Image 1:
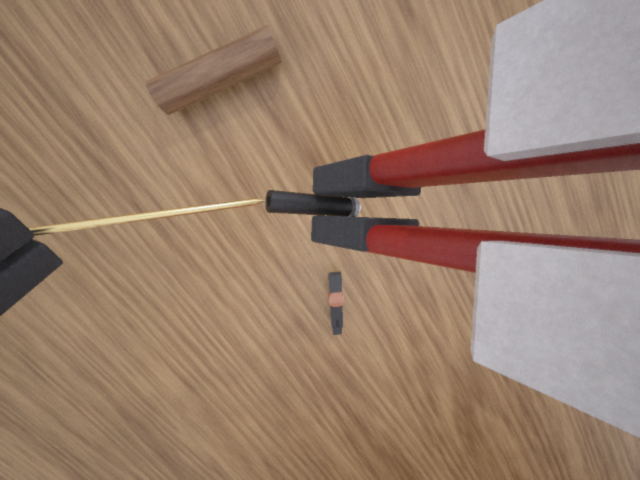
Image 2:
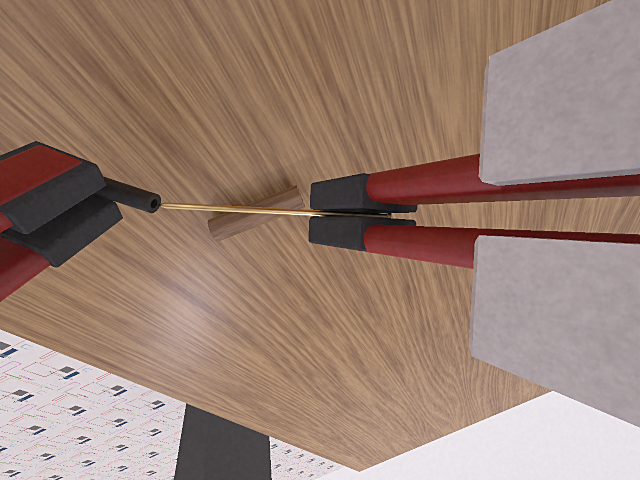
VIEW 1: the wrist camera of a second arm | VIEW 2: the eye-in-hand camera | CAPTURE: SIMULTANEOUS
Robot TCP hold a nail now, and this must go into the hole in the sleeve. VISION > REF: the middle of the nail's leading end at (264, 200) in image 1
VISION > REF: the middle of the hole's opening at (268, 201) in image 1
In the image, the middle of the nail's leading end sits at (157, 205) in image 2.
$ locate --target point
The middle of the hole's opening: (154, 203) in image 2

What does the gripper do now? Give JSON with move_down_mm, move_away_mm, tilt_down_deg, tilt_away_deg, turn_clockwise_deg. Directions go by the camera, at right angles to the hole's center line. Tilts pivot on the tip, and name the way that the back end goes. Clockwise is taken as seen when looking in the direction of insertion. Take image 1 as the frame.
{"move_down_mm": 0.2, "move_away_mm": 0.0, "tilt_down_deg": -12, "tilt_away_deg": -9, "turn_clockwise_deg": 0}
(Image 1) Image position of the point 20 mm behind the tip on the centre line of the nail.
(184, 211)
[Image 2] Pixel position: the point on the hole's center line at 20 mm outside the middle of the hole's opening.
(215, 223)
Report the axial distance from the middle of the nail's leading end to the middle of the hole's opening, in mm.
1.0 mm
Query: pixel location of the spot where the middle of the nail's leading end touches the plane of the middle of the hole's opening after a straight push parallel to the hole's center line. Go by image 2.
(154, 204)
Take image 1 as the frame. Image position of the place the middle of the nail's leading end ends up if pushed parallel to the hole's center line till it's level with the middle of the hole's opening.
(268, 200)
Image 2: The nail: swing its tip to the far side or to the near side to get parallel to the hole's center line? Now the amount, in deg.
Near side, 3°
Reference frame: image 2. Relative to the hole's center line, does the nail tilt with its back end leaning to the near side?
Yes
